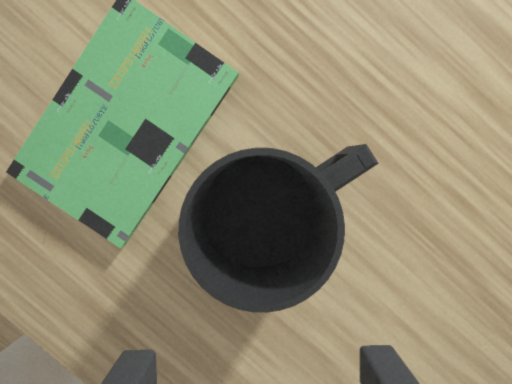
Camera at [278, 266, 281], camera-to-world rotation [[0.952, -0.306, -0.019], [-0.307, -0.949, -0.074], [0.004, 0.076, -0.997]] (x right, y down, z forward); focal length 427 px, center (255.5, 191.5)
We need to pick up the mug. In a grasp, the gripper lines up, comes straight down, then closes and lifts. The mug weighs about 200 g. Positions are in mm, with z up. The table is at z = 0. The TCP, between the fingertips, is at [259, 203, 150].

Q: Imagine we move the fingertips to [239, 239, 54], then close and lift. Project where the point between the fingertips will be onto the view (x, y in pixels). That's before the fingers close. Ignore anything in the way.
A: [200, 230]

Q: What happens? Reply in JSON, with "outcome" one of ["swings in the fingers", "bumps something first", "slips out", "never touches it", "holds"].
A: {"outcome": "holds"}
